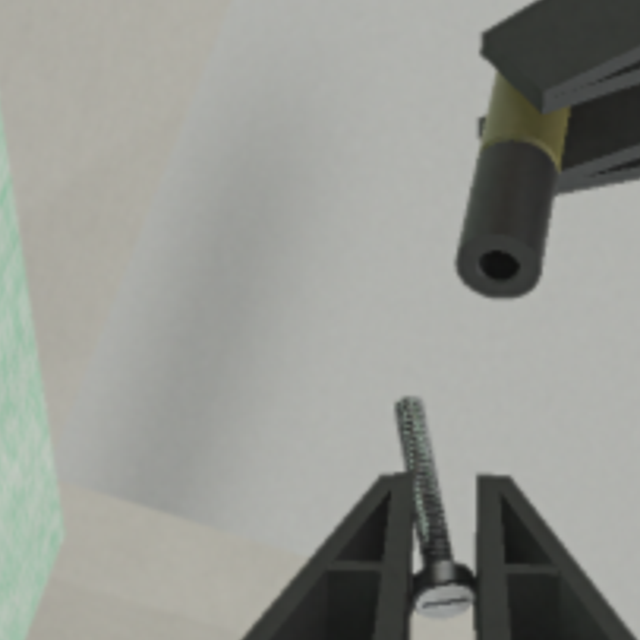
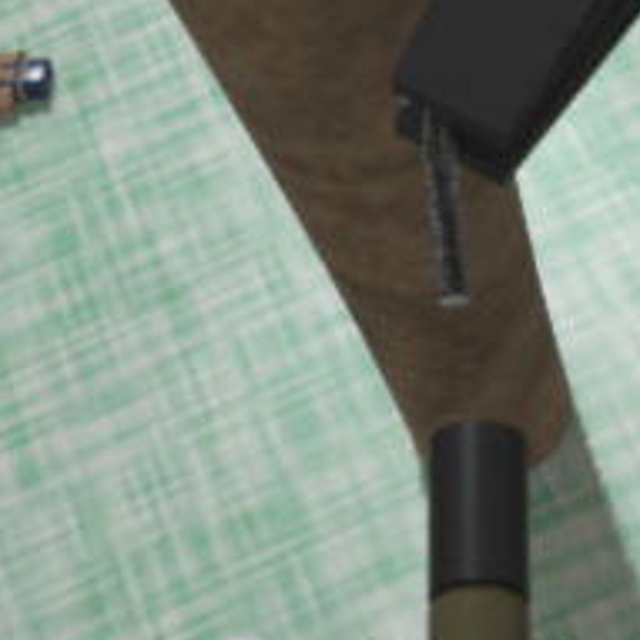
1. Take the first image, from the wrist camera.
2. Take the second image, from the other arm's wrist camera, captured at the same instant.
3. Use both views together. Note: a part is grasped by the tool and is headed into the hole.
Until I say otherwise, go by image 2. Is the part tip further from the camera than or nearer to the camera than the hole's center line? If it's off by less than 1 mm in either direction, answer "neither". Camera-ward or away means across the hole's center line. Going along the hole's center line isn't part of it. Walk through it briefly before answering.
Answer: Image 2: tip at (455, 302), hole at (478, 443)
Image 1: tip at (408, 404), hole at (498, 267)
Let g be the gap along the axis, d the offset away from image 2's camera, and s the offset to the right in image 2
s ≈ -2.0 mm
In image 2 it looks 13.1 mm out along the axis: 0.89 g - 0.46 d = 13.1
In image 1 it looks -5.8 mm across the axis (right is positive): -0.99 d - 0.12 s = -5.8
Solving: g = 17.9 mm, d = 6.1 mm
=> further

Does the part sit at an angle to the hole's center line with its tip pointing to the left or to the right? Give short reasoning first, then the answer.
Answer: Tip at (455, 302)
10 mm back along its center line: (444, 199)
If it were straight, that would be at (455, 212)
The difference has a component of 10.4 px to the left
At about 10.57 px/mm, that's 10.4 / 10.57 = 1.0 mm
Its tail end leans asin(1.0 / 10) = 6° that way, so its tip points to the right
=> right

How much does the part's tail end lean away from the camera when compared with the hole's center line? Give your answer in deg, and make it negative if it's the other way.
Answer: -18

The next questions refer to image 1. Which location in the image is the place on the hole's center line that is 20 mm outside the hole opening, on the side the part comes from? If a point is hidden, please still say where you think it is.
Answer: (470, 413)

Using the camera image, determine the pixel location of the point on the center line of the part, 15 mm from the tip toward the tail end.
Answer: (433, 537)

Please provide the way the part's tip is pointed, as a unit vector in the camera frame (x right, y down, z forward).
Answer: [-0.17, -0.71, 0.69]

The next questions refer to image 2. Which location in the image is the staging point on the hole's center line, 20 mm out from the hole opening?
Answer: (477, 247)

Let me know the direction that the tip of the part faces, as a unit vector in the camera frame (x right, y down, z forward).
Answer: [0.10, 0.97, -0.24]

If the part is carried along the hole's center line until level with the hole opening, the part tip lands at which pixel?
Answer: (455, 474)

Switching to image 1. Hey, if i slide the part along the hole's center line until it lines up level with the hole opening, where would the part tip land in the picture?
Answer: (437, 276)
